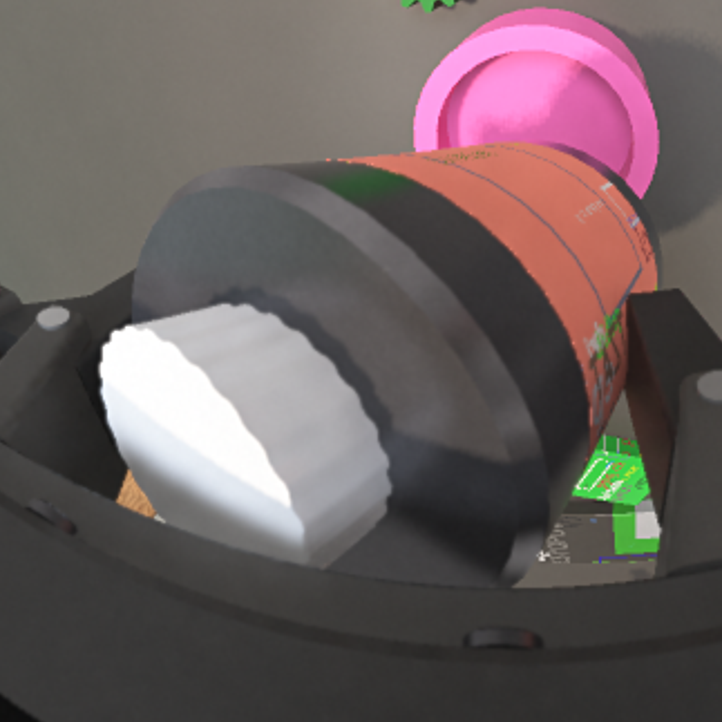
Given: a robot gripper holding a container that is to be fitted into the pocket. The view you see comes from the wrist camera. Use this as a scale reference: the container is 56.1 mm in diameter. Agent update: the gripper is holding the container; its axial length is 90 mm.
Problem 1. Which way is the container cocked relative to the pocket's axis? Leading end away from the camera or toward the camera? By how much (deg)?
15 degrees away
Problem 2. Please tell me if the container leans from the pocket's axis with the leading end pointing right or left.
right
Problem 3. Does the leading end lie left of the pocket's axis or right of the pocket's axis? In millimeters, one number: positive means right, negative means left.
+7.0
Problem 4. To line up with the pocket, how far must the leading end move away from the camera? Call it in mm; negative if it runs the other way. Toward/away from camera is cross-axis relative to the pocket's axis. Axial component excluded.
-6.5
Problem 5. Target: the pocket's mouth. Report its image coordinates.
(533, 146)
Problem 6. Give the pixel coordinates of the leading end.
(533, 264)
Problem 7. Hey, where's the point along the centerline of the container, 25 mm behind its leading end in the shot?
(485, 298)
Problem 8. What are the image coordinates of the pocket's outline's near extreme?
(555, 52)
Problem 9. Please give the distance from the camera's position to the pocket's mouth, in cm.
16.6 cm
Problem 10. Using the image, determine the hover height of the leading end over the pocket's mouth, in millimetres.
48.0
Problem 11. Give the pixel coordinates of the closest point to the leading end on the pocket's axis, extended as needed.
(507, 232)
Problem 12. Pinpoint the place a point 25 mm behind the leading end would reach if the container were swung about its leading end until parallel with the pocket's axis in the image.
(517, 339)
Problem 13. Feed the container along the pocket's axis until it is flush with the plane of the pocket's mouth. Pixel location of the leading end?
(552, 171)
